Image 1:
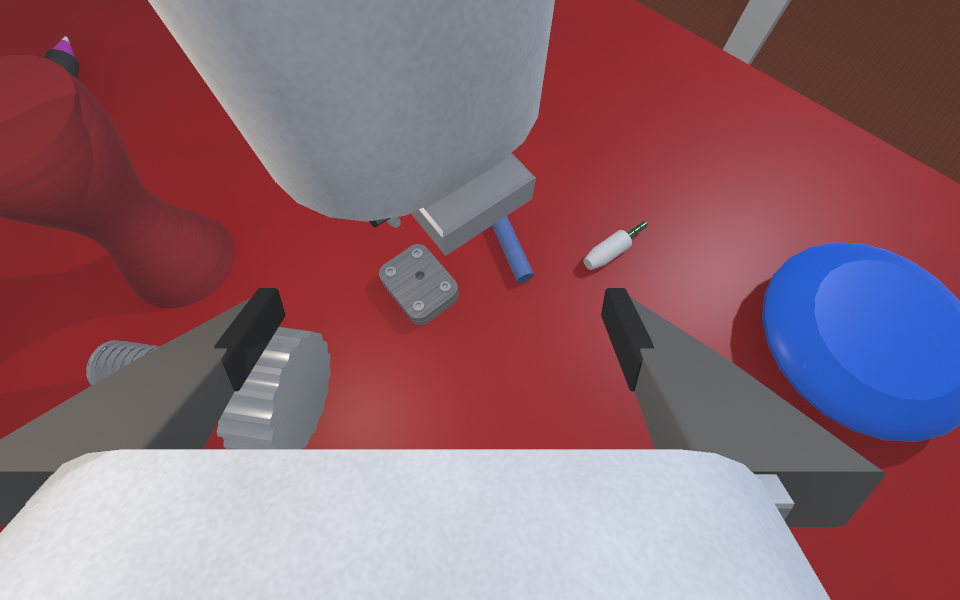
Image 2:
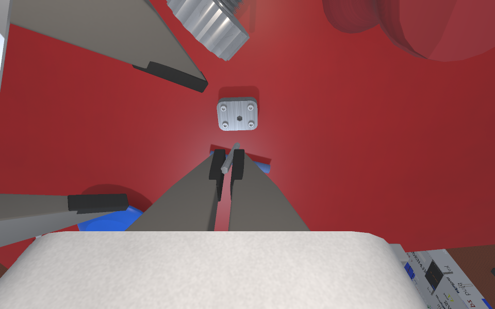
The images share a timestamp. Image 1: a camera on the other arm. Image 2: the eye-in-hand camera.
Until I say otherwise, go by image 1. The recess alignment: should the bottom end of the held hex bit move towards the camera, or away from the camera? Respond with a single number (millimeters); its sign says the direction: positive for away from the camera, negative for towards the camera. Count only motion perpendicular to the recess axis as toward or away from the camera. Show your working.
Image 1: tip at [396, 223], recess at [419, 275]
Image 2: tip at [237, 145], recess at [239, 118]
Let g be the gap along the axis, d the offset away from image 1's camera, and s the offset to the right in image 1
s ≈ -2.6 mm
In image 1 it looks 20.3 mm out along the axis: 0.45 g + 0.89 d + 0.01 s = 20.3
In image 2 it looks -0.1 mm across the axis (right is positive): 0.98 d - 0.21 s = -0.1
Solving: g = 46.5 mm, d = -0.7 mm
=> +0.7

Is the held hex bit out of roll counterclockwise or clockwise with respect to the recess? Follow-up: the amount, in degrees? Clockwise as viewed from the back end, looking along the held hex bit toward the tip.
Unclear from this view: probably between 17° clockwise and 14° counterclockwise. I'd look again from closer, or from another side.

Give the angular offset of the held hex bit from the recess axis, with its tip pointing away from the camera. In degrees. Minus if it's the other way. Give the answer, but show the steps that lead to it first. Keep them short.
Tip at [396, 223]
10 mm back along its center line: [386, 213]
If it were straight, that would be at [390, 207]
The difference has a component of 4.2 px towards the camera
At about 2.48 px/mm, that's 4.2 / 2.48 = 1.7 mm
Its back end leans asin(1.7 / 10) = 10° that way, so its tip points away from the camera
=> +10

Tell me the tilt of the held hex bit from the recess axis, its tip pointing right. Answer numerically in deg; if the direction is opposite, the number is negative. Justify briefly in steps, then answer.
Tip at [396, 223]
10 mm back along its center line: [386, 213]
If it were straight, that would be at [390, 207]
The difference has a component of 5.8 px left
At about 2.97 px/mm, that's 5.8 / 2.97 = 2.0 mm
Its back end leans asin(2.0 / 10) = 12° that way, so its tip points right
=> +12

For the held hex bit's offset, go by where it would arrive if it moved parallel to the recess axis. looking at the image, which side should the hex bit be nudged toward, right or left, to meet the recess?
right

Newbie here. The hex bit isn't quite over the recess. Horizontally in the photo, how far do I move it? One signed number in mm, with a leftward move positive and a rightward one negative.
-2.6 mm
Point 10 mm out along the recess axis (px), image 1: [416, 265]
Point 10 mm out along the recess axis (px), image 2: [239, 123]
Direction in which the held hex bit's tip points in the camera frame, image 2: [0.10, -0.34, 0.94]
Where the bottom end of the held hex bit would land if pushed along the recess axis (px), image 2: [239, 115]
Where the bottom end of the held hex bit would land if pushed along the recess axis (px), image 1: [414, 277]

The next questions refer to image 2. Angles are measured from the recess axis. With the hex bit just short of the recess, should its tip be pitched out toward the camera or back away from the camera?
Out toward the camera

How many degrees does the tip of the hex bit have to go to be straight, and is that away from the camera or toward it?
13°, toward the camera
